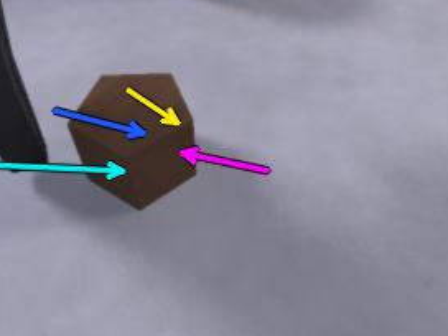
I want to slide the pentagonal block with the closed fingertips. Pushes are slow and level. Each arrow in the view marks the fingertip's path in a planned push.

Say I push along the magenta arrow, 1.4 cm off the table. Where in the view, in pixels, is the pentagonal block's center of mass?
(138, 137)

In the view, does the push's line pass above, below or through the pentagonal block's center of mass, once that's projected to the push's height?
Through it

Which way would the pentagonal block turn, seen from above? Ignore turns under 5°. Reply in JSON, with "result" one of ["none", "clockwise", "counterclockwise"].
{"result": "none"}
